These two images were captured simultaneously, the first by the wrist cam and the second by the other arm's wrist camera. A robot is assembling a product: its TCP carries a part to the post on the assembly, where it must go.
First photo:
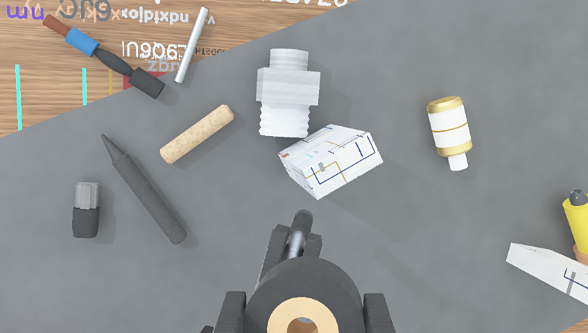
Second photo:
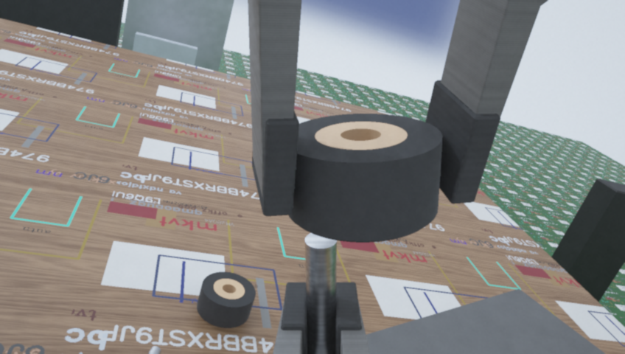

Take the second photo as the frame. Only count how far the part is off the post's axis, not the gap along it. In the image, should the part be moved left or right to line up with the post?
Left

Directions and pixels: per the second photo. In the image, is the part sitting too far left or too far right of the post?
Right

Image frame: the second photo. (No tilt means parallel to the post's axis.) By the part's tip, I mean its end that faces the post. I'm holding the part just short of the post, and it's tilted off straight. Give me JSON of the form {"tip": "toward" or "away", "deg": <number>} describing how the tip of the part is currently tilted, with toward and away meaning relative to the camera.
{"tip": "toward", "deg": 3}

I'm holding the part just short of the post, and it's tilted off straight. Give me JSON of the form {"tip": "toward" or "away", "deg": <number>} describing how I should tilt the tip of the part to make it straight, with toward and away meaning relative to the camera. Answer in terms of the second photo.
{"tip": "away", "deg": 3}

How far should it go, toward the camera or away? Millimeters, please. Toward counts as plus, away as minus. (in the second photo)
-2 mm

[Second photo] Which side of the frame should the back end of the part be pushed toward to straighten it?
Right

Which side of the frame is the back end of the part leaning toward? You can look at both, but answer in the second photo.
Left
